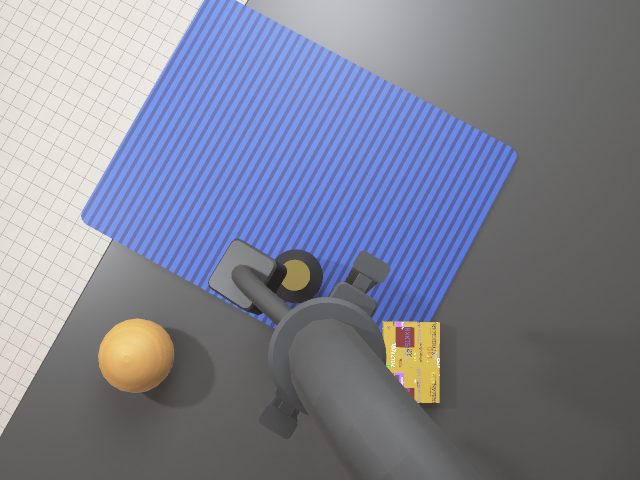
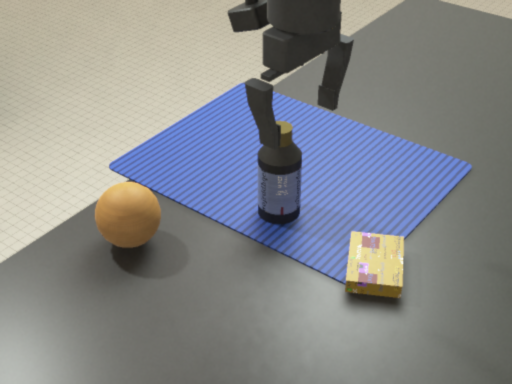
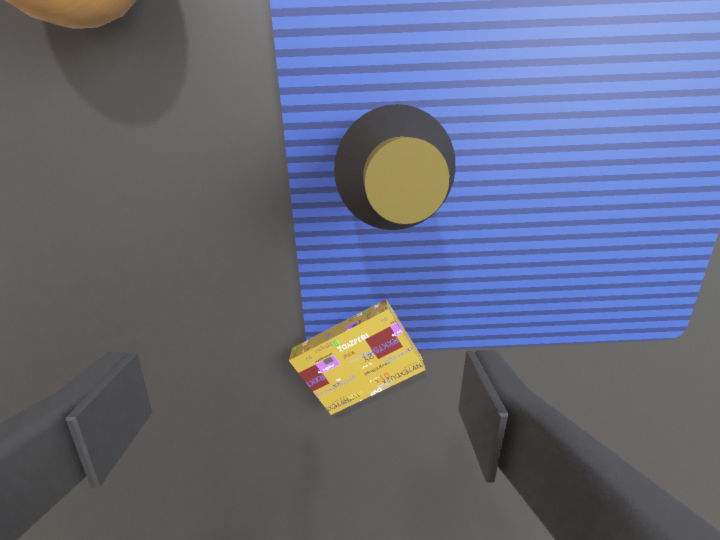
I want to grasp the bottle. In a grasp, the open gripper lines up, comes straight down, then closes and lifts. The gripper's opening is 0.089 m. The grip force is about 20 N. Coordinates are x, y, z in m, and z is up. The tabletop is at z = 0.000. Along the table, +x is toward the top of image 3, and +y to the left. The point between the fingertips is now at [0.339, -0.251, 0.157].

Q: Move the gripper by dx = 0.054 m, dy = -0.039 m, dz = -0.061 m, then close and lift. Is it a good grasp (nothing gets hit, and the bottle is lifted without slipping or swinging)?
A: Yes

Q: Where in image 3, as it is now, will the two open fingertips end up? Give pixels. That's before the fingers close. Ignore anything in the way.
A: [303, 162] and [532, 164]

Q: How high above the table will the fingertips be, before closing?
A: 0.097 m

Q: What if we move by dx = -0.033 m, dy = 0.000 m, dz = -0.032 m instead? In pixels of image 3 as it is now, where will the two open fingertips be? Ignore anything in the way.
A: [206, 398] and [430, 396]

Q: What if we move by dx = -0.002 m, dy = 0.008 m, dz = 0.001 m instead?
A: [114, 390] and [433, 388]
